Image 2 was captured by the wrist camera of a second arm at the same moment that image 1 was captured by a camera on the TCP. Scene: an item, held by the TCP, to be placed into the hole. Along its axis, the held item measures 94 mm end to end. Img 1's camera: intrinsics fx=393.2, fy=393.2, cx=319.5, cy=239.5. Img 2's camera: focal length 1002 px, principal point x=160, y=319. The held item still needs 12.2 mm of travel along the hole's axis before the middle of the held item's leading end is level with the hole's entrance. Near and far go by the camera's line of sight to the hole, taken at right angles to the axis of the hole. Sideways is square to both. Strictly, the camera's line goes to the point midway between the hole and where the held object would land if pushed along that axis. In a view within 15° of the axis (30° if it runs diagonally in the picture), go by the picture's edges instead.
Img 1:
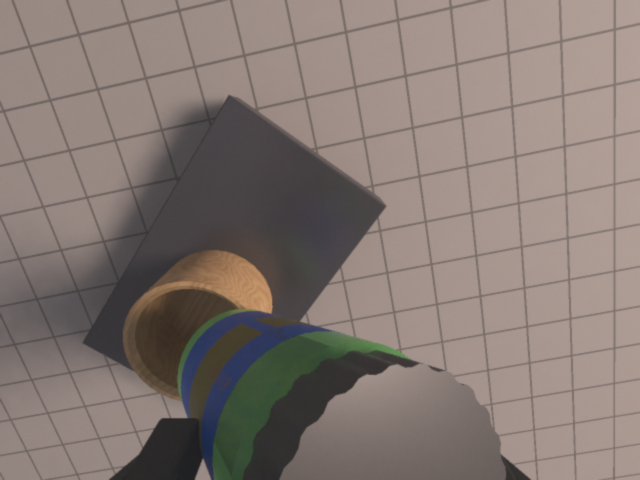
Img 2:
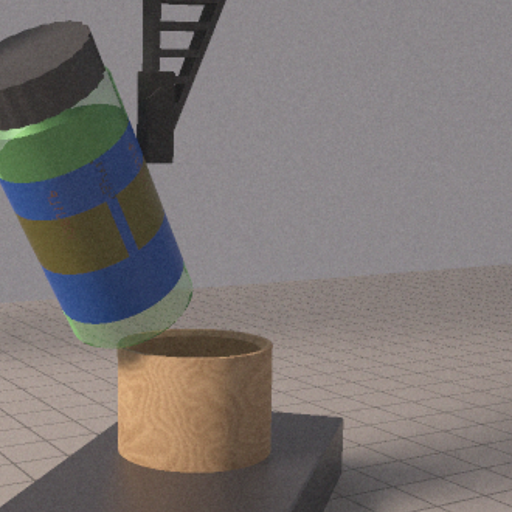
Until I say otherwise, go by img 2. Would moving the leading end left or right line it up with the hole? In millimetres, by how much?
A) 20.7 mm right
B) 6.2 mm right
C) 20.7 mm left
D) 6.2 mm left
A
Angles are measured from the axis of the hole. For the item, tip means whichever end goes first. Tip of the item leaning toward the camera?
No
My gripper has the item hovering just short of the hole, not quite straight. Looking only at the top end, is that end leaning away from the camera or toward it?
Toward the camera.
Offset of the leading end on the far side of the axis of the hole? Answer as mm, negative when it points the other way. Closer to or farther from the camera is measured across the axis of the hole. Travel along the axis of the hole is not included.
-4.0
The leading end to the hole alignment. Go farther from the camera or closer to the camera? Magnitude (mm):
Farther, 4.0 mm
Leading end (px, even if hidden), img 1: x=240, y=369
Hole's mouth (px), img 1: x=192, y=345
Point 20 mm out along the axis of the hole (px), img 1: x=173, y=377
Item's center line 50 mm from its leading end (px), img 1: x=291, y=413
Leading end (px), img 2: x=133, y=309
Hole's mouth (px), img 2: x=194, y=342
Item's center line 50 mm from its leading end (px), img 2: x=79, y=186
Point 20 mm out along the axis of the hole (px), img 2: x=195, y=284
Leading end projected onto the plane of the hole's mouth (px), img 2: x=133, y=344
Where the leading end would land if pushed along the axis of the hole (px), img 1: x=246, y=350
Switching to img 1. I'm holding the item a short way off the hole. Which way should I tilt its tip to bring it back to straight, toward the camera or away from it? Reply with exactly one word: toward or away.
toward
